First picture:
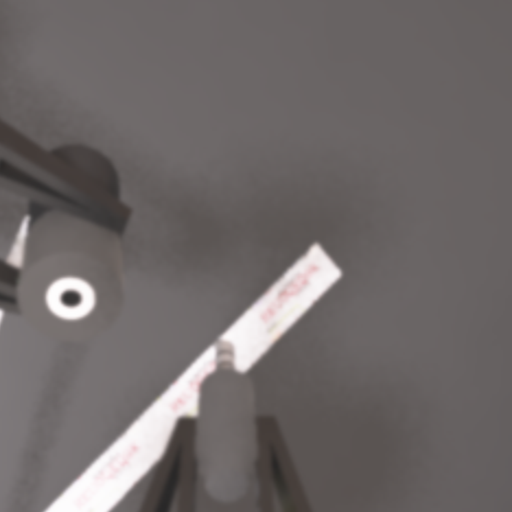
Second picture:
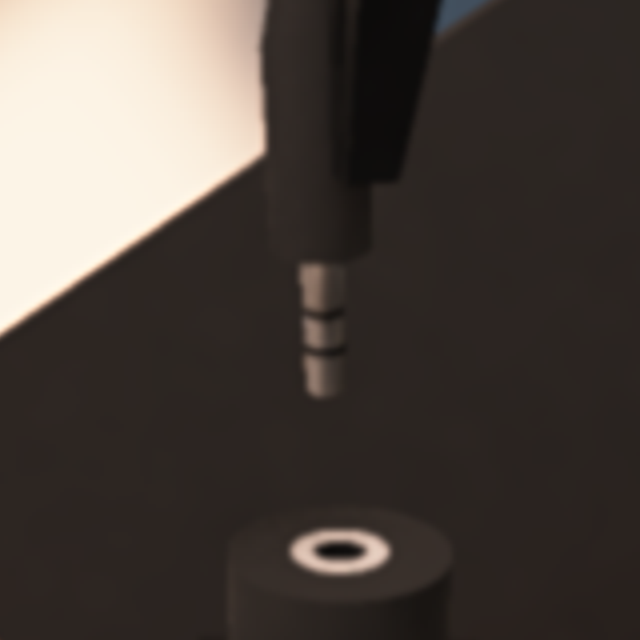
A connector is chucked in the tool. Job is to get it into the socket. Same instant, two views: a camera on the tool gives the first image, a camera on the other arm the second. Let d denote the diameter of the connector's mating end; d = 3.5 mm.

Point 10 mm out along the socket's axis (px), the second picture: (341, 429)
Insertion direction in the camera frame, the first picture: [-0.11, -0.58, 0.80]
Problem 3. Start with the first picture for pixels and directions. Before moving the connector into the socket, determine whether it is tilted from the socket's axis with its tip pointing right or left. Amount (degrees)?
Right, 5.3°
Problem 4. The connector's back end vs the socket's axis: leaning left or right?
Left
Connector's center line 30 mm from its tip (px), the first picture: (226, 451)
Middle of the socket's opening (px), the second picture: (340, 551)
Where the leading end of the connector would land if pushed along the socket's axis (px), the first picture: (222, 336)
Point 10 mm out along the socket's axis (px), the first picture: (69, 332)
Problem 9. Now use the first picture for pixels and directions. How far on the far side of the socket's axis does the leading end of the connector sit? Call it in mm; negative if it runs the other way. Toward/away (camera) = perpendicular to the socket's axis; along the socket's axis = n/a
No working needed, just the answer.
9.7
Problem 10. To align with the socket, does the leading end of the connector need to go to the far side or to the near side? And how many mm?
Near side, 9.7 mm
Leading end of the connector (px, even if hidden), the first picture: (224, 346)
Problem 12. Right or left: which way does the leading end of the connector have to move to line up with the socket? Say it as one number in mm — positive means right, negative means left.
-25.0
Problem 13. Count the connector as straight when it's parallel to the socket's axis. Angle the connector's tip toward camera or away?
toward
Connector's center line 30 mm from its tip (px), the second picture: (314, 57)
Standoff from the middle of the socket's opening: 3.1 mm
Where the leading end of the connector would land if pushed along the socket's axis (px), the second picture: (327, 425)
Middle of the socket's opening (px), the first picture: (71, 298)
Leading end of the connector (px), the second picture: (327, 392)
